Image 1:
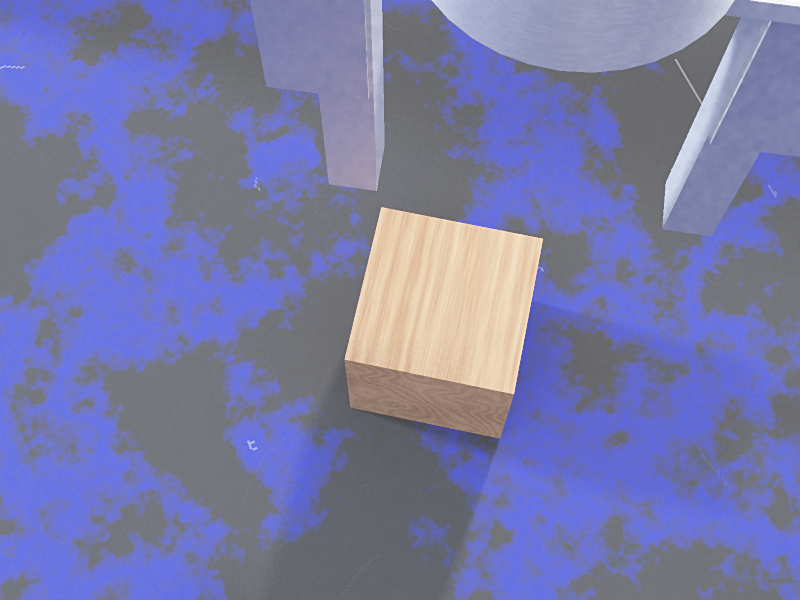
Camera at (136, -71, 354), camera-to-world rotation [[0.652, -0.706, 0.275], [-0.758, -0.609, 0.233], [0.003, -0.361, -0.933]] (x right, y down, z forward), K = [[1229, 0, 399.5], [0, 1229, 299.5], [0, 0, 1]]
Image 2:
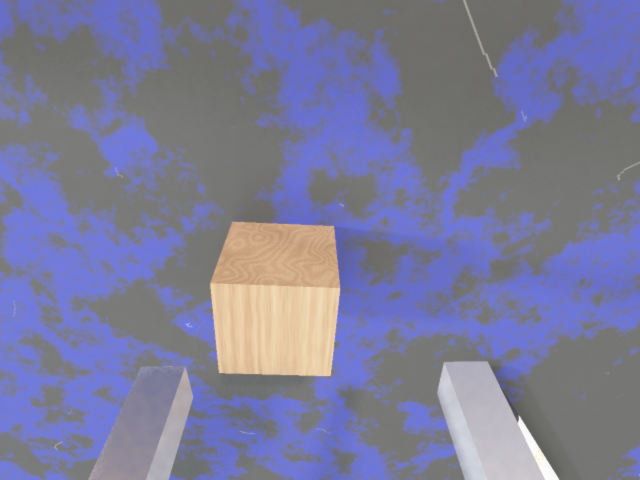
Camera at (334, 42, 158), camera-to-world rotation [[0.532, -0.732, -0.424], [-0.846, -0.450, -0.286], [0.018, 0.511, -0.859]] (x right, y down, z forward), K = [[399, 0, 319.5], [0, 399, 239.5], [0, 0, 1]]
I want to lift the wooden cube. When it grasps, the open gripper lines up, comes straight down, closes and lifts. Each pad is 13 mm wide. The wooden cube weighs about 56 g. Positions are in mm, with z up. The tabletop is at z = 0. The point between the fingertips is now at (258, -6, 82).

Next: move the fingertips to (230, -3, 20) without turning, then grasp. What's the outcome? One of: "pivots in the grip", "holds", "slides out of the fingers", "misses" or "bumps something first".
holds

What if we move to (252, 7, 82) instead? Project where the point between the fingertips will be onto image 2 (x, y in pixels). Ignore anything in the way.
(266, 375)

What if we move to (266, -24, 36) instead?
(366, 286)
